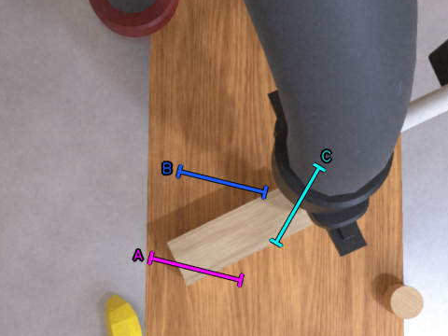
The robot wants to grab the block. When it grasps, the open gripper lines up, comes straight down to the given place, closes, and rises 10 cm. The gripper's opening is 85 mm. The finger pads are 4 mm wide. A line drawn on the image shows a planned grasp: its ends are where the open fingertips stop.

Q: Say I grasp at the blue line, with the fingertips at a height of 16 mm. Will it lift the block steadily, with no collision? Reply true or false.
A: false
